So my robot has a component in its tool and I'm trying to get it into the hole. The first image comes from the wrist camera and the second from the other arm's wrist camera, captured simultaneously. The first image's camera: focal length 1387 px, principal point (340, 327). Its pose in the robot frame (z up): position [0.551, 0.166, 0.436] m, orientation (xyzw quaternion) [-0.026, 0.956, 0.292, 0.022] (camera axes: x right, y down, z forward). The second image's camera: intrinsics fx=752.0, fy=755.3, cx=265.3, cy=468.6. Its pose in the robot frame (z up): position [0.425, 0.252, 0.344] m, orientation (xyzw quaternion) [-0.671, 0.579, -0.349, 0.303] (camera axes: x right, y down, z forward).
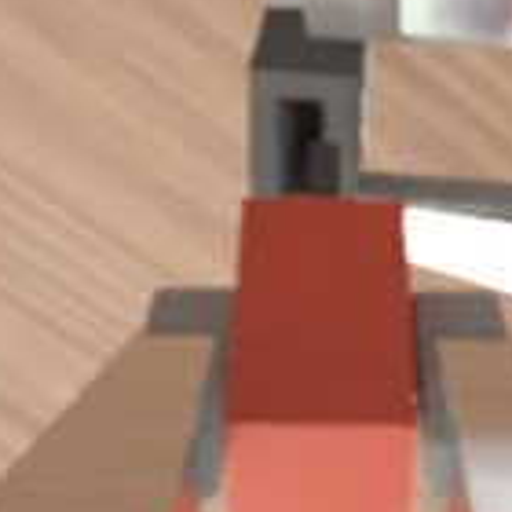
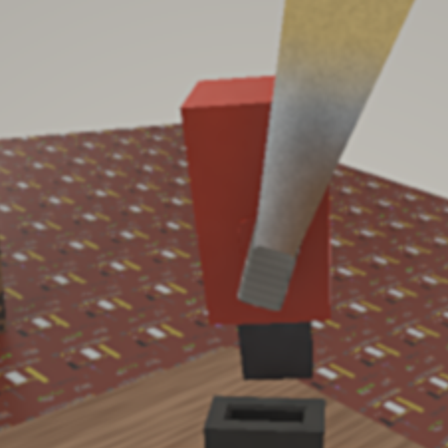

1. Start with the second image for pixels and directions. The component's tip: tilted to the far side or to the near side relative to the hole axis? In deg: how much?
far side, 5°
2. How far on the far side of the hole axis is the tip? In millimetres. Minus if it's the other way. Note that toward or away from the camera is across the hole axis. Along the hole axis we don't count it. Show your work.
The second image: tip at (278, 375), hole at (266, 412)
The first image: tip at (324, 182), hole at (301, 151)
Let g be the gap along the axis, d the offset away from the second image's camera, and s the offset to the right in the second image
s ≈ 2.5 mm
In the second image it looks 7.5 mm out along the axis: 0.88 g + 0.47 d = 7.5
In the first image it looks 3.9 mm across the axis (right is positive): -0.97 d - 0.24 s = 3.9
Solving: g = 11.0 mm, d = -4.6 mm
Answer: -4.6
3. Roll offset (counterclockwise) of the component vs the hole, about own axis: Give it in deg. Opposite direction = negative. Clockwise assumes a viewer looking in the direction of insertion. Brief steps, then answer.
Across its tip, its midline runs from (245, 376) to (311, 374)
Matched to the hole, that would run from (245, 375) to (311, 374)
So it's rolled about 0°
Answer: 0
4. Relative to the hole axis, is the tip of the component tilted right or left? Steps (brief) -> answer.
Tip at (278, 375)
50 mm back along its center line: (258, 102)
If it were straight, that would be at (278, 96)
The difference has a component of 20.2 px left
At about 6.2 px/mm, that's 20.2 / 6.2 = 3.3 mm
Its tail end leans asin(3.3 / 50) = 4° that way, so its tip points right
Answer: right
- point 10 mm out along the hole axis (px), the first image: (292, 193)
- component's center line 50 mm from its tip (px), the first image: (319, 479)
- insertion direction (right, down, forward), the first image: [0.10, -0.66, 0.75]
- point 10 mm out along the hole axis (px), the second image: (266, 369)
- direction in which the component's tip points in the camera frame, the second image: [0.08, 0.79, 0.61]
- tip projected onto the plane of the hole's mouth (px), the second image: (278, 423)
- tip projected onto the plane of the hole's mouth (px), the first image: (333, 135)
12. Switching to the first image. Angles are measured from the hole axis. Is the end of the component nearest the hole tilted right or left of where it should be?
left
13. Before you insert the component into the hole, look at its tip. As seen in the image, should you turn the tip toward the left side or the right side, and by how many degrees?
The right side, 6 degrees
